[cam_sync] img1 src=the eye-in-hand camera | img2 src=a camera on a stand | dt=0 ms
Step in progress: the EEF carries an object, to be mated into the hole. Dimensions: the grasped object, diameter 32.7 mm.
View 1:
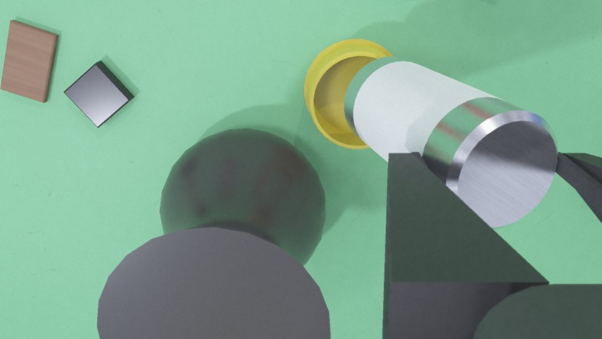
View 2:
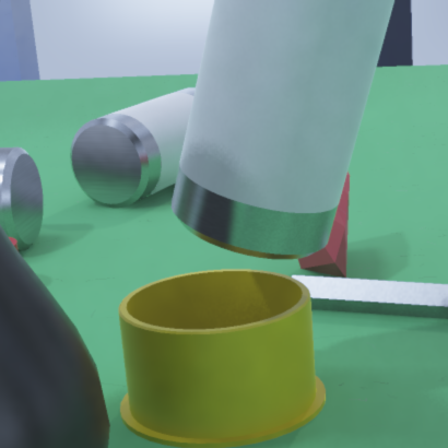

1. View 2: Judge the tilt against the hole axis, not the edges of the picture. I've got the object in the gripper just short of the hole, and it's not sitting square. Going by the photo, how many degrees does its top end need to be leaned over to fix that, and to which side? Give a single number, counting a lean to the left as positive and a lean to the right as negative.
17°

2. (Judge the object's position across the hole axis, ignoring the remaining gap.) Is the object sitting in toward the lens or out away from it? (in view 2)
out

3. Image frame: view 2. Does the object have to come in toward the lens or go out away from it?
in

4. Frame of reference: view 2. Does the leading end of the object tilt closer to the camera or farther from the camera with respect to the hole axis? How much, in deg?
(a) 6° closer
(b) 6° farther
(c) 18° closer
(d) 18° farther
b

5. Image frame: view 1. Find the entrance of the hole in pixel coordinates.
(359, 102)

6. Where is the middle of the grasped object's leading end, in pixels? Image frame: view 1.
(383, 100)

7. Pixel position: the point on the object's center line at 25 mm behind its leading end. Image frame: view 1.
(416, 120)

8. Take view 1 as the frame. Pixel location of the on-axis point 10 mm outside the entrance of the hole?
(362, 108)

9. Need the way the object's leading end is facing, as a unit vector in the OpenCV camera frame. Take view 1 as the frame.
[-0.30, -0.37, 0.88]

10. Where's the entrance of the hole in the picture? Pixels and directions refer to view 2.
(214, 298)

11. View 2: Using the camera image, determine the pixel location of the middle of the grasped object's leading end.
(248, 229)

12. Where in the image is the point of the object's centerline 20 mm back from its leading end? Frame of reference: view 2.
(270, 137)

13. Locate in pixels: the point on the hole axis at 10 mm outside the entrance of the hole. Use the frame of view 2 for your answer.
(210, 251)

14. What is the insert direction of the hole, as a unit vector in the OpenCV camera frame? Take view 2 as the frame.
[0.05, 0.94, 0.32]

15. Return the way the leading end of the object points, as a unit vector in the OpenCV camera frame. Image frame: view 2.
[-0.24, 0.89, 0.38]

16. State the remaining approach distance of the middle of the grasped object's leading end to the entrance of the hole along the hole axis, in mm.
13.2 mm

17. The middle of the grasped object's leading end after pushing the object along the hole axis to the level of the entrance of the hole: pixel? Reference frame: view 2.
(252, 290)

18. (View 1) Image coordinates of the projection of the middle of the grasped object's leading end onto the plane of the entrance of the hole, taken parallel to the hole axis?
(378, 92)

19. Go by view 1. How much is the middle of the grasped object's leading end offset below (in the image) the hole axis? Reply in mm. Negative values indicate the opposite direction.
-3.9

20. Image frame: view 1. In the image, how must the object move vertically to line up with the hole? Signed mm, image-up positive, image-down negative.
-3.9 mm
